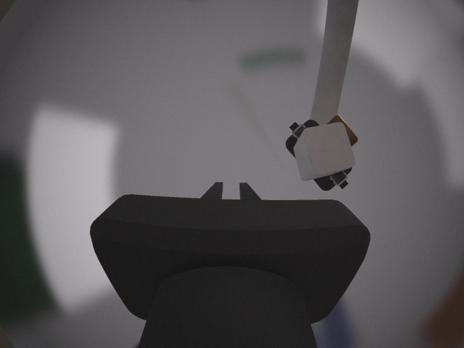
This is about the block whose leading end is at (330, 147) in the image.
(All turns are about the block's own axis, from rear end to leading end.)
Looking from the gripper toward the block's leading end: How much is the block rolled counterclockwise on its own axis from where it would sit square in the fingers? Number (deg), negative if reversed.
28
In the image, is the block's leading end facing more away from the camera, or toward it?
toward
